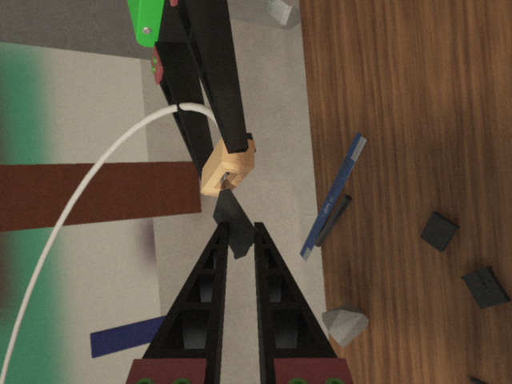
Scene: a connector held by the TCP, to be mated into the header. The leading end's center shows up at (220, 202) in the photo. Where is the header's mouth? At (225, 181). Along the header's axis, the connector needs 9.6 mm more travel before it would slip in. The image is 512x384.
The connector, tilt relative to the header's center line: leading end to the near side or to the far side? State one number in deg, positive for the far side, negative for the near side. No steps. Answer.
14
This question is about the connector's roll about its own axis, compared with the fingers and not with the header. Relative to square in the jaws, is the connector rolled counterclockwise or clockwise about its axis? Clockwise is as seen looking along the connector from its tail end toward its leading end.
clockwise
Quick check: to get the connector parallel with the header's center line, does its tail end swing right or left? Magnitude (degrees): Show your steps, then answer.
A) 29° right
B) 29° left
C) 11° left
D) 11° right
Leading end at (220, 202)
20 mm back along its center line: (240, 235)
If it were straight, that would be at (218, 243)
The difference has a component of 21.3 px right
At about 2.17 px/mm, that's 21.3 / 2.17 = 9.8 mm
Its tail end leans asin(9.8 / 20) = 29° that way, so its leading end points left
So: B
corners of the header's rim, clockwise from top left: (225, 171), (238, 173), (224, 189), (213, 187)
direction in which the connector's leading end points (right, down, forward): [-0.49, -0.75, 0.46]
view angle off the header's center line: 67°
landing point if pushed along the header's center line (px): (221, 184)
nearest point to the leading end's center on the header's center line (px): (224, 199)
